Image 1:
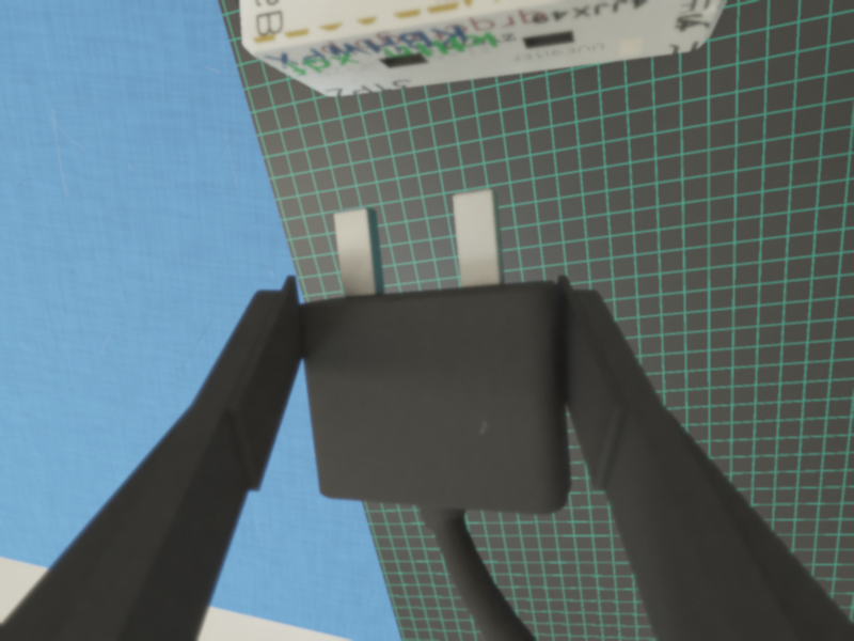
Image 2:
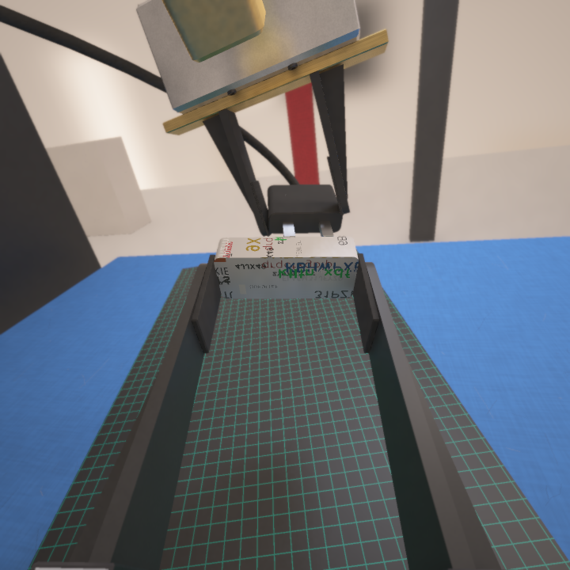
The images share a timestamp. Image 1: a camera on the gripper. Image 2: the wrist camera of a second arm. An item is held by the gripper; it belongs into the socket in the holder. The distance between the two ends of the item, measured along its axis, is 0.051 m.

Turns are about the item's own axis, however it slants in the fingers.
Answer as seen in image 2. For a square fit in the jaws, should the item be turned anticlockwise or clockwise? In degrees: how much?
anticlockwise, 21°
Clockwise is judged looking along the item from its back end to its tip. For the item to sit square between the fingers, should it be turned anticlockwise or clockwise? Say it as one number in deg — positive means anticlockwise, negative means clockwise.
-21
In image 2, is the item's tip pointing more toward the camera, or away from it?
toward
